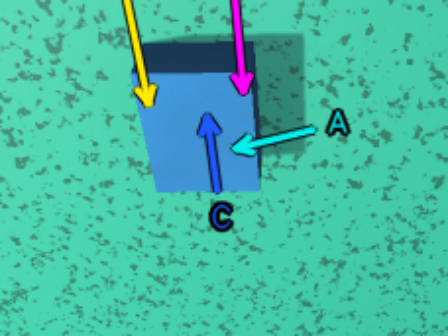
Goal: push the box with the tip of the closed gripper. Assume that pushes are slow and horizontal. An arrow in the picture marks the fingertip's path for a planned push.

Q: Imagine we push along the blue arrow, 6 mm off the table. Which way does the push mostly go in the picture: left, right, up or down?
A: up

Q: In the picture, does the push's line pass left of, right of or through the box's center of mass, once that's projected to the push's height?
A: Through it

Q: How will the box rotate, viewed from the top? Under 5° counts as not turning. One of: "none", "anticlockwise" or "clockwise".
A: none
